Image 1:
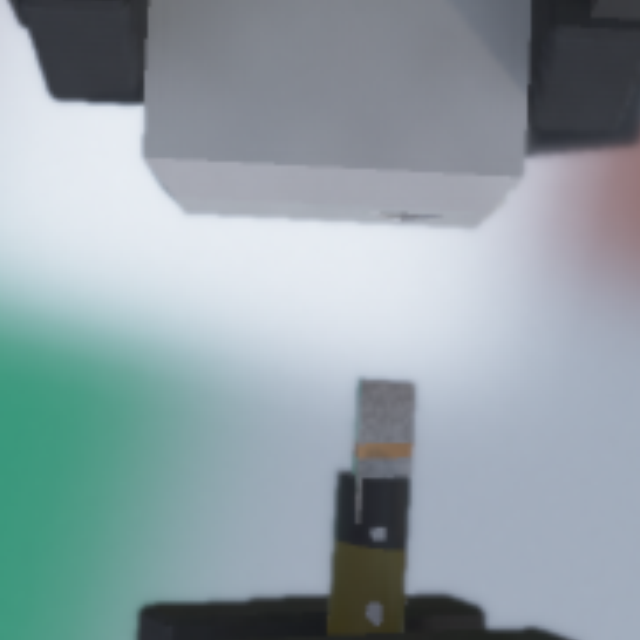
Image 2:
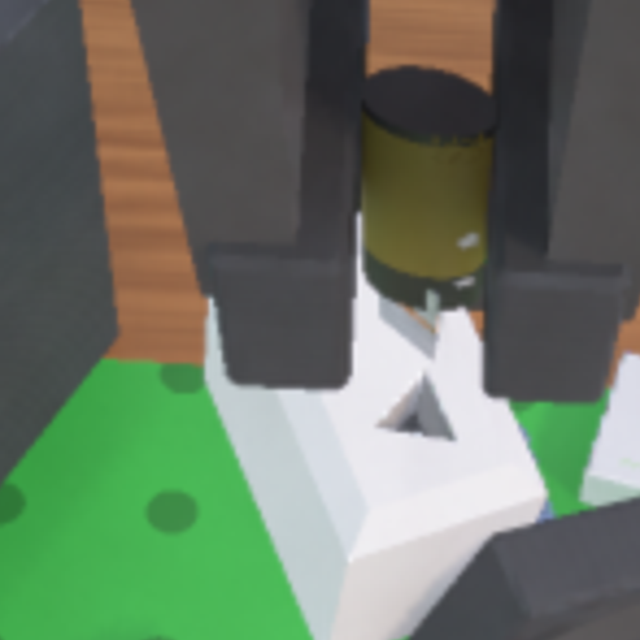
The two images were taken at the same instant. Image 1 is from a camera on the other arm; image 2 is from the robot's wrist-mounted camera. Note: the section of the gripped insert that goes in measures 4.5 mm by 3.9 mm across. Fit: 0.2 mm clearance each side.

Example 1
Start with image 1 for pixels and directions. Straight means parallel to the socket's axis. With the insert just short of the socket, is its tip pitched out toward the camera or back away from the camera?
Out toward the camera

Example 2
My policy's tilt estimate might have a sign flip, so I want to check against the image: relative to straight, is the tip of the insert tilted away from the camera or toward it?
The tip is tilted toward the camera.

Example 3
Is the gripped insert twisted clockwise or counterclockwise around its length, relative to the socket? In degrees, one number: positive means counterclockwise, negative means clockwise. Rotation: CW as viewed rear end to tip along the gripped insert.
-34

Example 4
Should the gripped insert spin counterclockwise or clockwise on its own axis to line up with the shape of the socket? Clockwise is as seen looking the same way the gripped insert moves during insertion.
Counterclockwise

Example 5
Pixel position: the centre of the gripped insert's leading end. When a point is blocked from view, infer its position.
(378, 379)

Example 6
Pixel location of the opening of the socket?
(403, 216)

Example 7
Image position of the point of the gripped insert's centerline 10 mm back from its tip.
(370, 528)

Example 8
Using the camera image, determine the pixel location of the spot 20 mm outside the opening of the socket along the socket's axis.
(389, 515)

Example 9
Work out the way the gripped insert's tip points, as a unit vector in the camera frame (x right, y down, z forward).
[0.06, -1.00, -0.01]

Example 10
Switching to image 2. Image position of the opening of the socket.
(418, 412)

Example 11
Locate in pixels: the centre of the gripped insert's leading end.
(420, 326)

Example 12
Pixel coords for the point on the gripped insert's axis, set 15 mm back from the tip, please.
(425, 212)

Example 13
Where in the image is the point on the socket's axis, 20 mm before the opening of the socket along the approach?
(456, 270)

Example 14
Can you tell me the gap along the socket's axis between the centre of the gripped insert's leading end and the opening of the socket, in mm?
11.0

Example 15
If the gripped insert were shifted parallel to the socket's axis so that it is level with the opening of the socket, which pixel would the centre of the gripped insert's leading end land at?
(401, 400)

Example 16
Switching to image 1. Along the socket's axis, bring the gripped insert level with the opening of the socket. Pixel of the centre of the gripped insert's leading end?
(386, 217)

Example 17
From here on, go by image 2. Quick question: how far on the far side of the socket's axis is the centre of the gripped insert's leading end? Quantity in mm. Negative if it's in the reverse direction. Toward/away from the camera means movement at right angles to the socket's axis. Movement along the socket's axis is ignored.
0.5

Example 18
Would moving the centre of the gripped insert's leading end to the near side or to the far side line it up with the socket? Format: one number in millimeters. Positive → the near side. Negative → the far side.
0.5

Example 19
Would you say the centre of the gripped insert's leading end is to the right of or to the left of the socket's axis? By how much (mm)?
1.2 mm left

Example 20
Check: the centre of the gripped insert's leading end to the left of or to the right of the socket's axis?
Left

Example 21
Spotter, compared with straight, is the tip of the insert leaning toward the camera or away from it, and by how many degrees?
Away from the camera, 3°

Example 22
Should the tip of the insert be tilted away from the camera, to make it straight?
No
